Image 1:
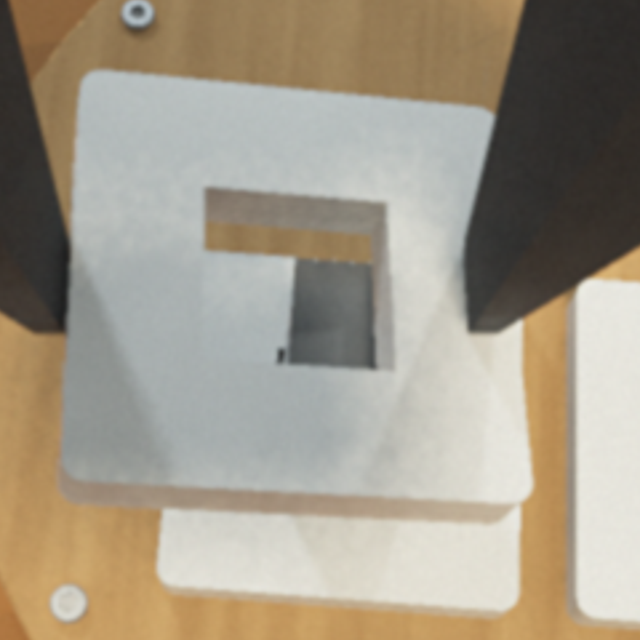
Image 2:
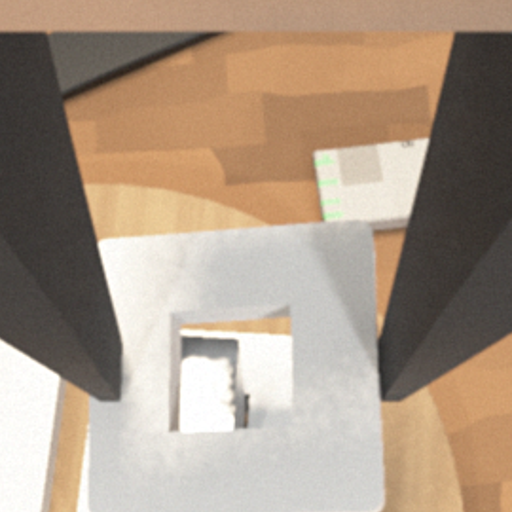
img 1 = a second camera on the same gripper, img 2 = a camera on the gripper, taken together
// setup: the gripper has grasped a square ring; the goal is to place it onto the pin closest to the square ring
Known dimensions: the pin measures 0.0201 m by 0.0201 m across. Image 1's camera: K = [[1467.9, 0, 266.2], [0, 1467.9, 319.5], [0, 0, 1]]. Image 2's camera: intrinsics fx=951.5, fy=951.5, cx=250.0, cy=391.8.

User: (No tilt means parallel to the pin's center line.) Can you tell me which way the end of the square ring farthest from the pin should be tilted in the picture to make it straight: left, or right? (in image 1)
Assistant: Left

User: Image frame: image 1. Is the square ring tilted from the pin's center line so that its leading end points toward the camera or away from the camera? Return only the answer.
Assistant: toward

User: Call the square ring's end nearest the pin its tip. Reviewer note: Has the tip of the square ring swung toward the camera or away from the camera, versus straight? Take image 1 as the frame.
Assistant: The tip has swung 7° toward the camera.
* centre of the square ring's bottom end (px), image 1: (284, 308)
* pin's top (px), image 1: (369, 337)
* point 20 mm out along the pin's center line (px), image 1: (384, 279)
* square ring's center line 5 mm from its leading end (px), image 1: (292, 290)
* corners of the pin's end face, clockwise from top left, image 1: (294, 257), (451, 269), (446, 420), (284, 407)
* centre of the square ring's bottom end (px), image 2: (238, 377)
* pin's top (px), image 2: (184, 383)
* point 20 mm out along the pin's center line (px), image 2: (174, 347)
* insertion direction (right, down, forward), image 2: [0.02, 0.31, 0.95]
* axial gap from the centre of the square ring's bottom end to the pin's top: 6.8 mm
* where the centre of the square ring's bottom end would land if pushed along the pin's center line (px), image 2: (239, 389)
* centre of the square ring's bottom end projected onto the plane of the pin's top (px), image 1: (283, 327)

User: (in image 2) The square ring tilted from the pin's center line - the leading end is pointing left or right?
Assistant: right

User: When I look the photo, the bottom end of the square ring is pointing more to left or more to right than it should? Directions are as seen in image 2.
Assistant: right

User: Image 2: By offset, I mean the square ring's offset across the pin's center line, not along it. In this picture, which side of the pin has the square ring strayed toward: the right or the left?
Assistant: It has strayed toward the right.

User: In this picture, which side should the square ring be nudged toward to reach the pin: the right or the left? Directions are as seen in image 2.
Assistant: It should be nudged toward the left.
